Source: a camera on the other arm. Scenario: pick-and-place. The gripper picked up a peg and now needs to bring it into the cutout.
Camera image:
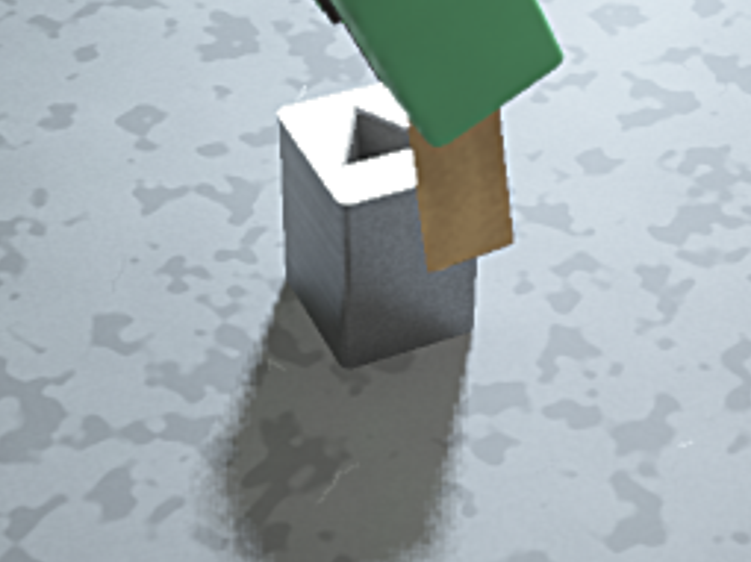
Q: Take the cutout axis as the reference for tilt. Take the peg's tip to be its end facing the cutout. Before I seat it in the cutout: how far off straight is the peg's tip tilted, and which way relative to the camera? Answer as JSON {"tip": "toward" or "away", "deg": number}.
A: {"tip": "toward", "deg": 10}
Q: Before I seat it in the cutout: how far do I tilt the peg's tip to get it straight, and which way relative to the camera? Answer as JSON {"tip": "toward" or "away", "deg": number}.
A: {"tip": "away", "deg": 10}
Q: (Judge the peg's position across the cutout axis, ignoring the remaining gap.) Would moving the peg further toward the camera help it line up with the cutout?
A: No
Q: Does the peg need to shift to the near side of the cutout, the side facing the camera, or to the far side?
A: far
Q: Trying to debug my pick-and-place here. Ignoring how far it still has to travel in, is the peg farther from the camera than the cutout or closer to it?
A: Closer
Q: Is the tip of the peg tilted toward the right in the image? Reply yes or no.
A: yes
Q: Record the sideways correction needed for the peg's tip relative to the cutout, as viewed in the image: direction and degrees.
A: Left, 8°
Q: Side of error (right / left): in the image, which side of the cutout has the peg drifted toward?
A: Right
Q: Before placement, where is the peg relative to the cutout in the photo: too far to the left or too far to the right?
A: It's too far to the right.
